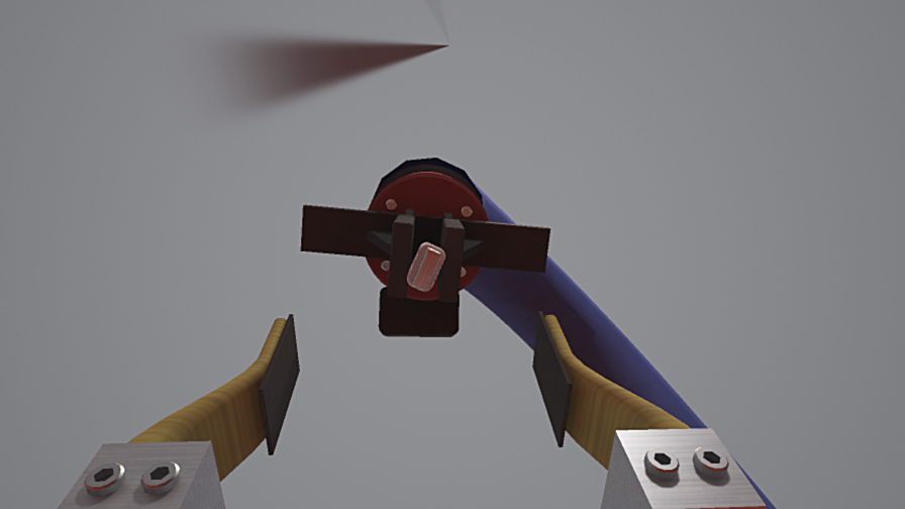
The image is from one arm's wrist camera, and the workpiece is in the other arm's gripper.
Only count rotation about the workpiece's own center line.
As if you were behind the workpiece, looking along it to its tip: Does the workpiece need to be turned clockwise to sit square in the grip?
yes
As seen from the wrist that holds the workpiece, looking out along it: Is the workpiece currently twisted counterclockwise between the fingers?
yes
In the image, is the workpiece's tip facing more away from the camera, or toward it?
toward
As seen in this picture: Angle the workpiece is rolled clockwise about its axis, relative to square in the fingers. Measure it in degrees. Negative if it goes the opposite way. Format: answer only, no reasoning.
19
